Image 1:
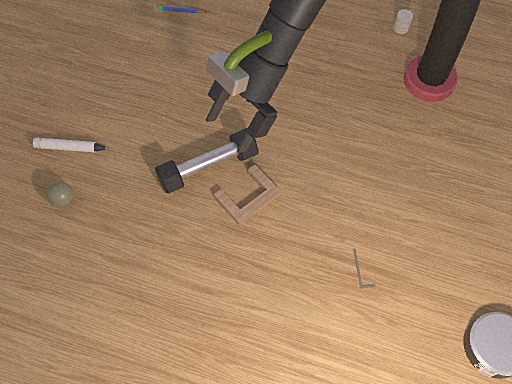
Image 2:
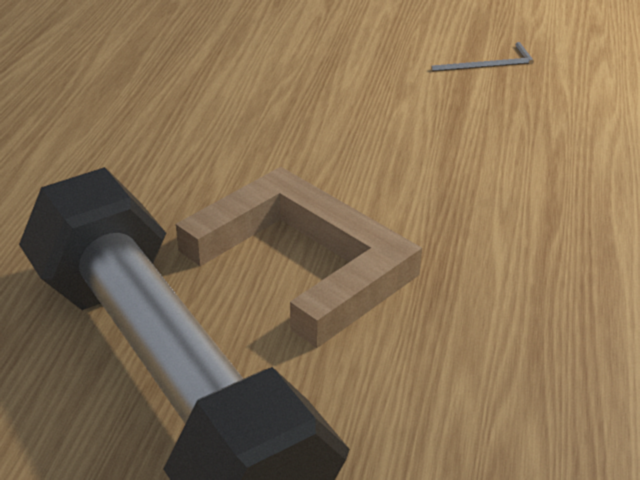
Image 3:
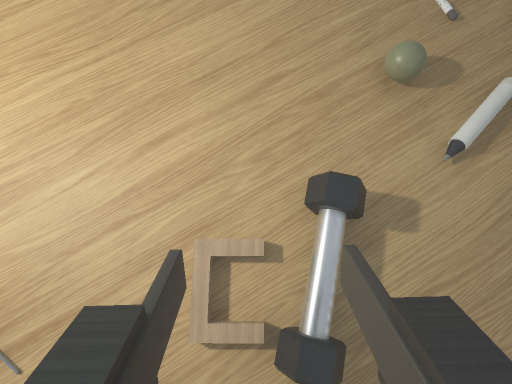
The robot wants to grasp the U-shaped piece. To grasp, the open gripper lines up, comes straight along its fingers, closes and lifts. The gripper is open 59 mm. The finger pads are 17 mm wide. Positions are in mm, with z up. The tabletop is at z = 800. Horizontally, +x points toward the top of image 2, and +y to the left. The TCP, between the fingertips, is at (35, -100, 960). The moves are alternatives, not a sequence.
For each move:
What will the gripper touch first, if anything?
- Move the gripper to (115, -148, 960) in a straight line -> Nothing
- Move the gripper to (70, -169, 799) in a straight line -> The U-shaped piece
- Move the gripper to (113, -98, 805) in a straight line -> The U-shaped piece
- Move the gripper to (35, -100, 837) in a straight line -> Nothing
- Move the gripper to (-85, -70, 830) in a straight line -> The dumbbell
